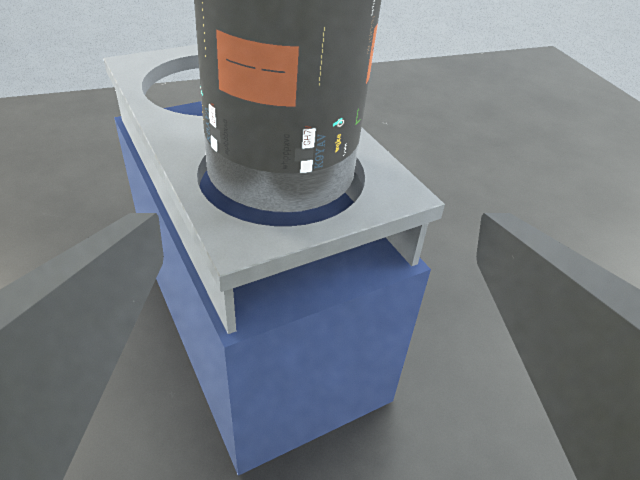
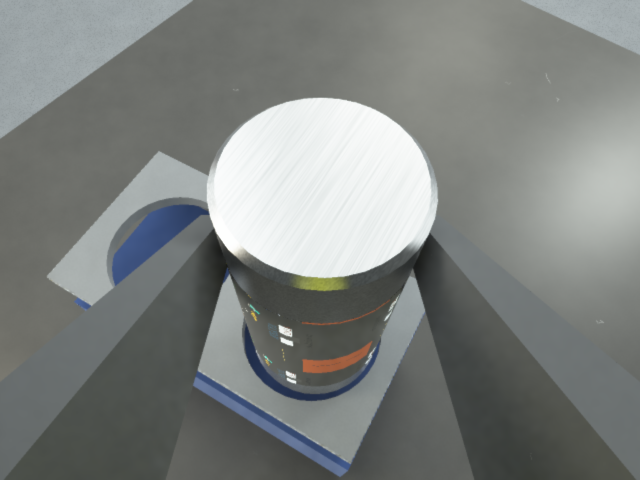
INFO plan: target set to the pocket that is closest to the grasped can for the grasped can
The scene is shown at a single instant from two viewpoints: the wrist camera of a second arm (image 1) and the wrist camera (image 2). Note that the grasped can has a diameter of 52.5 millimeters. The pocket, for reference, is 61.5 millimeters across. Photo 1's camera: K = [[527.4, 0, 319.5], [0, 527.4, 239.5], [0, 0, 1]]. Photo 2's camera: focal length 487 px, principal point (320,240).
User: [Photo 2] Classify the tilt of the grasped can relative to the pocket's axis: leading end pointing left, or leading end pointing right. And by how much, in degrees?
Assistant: left, 1.5°
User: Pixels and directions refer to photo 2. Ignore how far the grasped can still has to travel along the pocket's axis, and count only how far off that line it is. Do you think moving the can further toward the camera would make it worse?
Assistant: Yes
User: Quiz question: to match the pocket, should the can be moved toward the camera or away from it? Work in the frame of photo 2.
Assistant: Away from it
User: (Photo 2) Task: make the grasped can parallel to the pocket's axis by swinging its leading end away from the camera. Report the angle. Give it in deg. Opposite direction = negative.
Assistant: 0.4
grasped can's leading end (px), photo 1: (281,169)
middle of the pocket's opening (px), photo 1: (282,171)
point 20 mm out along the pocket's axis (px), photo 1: (282,123)
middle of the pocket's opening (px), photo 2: (311,328)
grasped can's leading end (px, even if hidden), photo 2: (314,332)
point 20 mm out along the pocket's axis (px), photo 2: (311,314)
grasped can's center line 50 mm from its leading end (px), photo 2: (317,288)
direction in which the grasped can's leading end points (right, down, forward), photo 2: [-0.03, 0.47, 0.88]
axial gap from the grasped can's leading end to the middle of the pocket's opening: 3 mm
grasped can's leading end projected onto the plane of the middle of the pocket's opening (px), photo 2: (314,334)
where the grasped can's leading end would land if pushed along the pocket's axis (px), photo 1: (281,176)
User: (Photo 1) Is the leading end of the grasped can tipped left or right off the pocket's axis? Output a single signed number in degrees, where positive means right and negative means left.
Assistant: -1.5
